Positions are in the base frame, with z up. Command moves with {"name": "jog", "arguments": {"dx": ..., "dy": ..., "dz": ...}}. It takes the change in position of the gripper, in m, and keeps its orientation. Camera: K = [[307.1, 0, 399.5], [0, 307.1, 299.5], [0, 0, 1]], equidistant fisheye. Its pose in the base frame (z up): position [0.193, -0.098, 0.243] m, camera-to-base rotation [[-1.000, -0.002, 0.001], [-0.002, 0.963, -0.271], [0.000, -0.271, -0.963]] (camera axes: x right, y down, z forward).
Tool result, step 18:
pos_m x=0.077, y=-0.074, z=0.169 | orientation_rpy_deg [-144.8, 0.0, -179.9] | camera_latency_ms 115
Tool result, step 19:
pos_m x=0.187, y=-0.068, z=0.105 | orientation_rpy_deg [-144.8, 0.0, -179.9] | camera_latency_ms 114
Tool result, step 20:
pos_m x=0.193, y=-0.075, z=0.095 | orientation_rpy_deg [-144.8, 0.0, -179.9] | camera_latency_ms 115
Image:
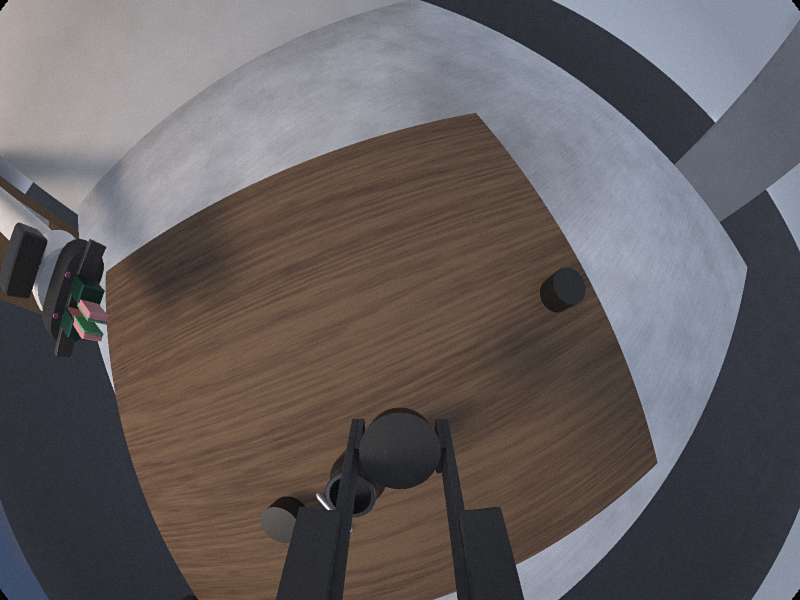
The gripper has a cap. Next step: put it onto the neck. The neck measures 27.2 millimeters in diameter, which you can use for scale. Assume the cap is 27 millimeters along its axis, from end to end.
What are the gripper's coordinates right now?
x=0.193, y=-0.075, z=0.095

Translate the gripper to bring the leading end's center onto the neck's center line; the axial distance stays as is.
{"name": "jog", "arguments": {"dx": 0.026, "dy": 0.034, "dz": 0.000}}

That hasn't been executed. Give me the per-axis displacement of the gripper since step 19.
x=0.006, y=-0.007, z=-0.010

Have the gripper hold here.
{"name": "jog", "arguments": {"dx": 0.000, "dy": 0.000, "dz": 0.000}}
